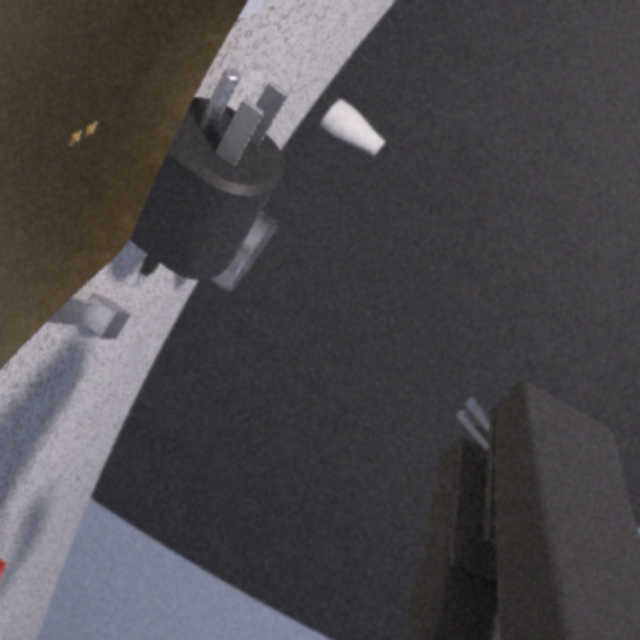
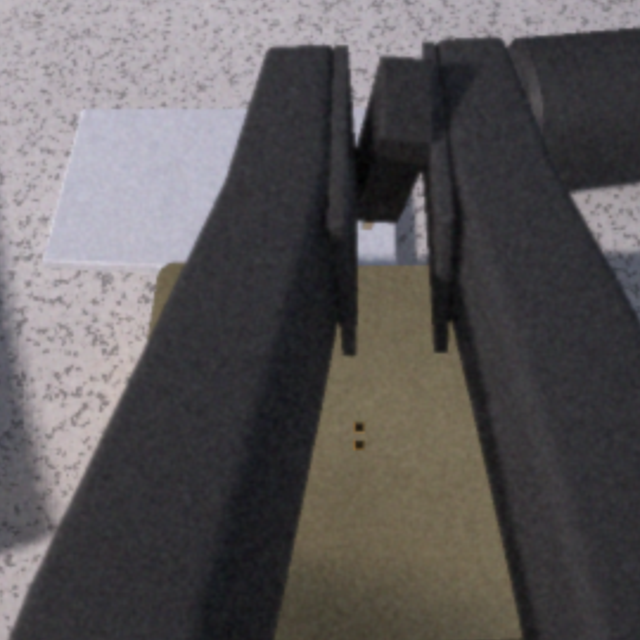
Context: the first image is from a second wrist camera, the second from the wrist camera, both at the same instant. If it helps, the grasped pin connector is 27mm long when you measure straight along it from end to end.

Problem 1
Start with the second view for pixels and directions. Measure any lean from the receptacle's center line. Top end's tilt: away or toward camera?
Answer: toward
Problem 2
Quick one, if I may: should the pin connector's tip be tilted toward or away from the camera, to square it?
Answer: Toward
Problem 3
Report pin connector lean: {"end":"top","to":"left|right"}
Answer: {"end":"top","to":"right"}
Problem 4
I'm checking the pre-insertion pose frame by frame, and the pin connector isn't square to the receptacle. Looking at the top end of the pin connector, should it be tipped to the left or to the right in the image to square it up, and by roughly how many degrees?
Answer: To the left, about 6.9°
